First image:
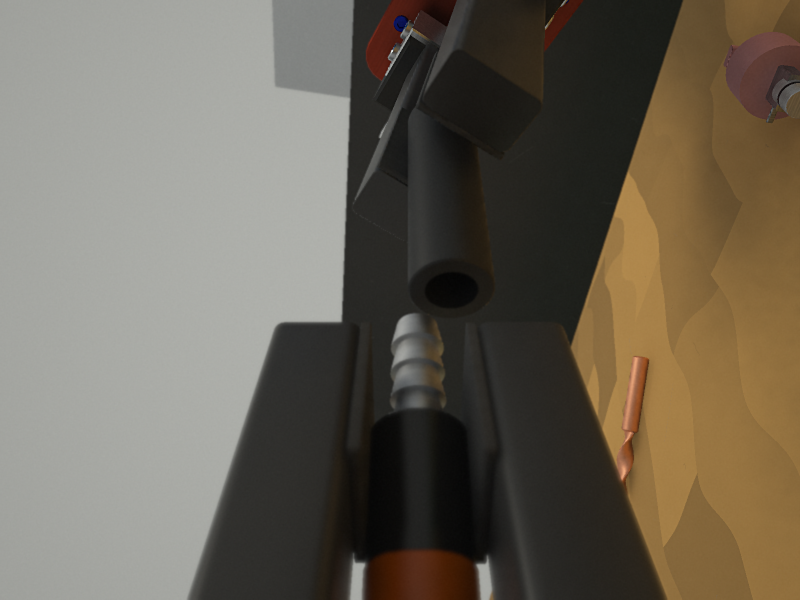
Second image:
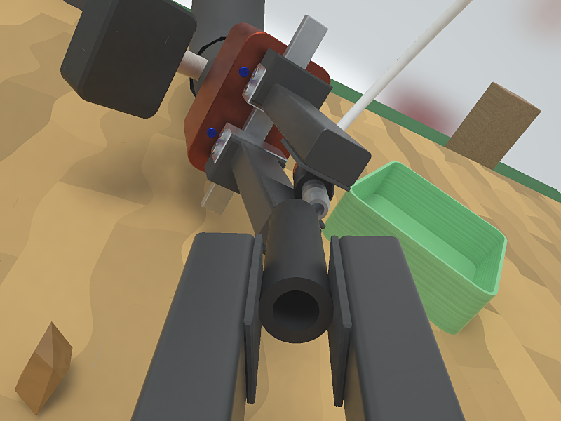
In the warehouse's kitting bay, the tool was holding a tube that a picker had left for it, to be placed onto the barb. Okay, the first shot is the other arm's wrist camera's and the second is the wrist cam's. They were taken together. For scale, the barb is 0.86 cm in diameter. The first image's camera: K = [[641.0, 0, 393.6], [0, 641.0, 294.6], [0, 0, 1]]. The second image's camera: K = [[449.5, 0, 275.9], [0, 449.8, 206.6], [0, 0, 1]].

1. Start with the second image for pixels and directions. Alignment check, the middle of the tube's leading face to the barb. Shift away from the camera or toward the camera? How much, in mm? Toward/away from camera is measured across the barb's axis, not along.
toward, 2 mm
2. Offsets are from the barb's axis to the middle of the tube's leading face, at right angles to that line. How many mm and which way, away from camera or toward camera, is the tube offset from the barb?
2 mm away from the camera.
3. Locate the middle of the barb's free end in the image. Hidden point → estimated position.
[317, 209]
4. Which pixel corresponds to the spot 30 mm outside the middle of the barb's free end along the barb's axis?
[323, 248]
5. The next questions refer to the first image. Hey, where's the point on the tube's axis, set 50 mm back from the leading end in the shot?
[440, 125]
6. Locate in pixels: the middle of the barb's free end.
[417, 326]
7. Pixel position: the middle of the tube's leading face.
[451, 290]
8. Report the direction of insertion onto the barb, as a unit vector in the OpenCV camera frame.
[-0.01, 0.73, -0.68]
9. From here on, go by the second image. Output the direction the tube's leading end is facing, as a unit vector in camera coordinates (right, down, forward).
[0.03, -0.31, 0.95]
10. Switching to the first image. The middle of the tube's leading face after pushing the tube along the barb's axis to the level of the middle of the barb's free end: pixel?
[452, 307]
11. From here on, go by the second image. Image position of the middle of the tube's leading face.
[294, 221]
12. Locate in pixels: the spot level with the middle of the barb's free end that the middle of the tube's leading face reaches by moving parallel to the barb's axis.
[294, 217]
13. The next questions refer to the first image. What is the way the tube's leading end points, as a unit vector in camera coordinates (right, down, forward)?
[-0.01, 0.73, -0.68]
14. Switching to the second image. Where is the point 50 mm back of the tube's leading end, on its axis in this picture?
[295, 310]
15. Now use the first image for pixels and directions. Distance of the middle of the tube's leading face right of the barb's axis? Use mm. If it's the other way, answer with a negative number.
+6
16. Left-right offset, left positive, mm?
-6 mm
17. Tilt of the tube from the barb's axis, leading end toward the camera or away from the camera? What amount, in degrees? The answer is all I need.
0°
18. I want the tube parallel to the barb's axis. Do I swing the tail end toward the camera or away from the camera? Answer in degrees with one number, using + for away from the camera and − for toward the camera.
0
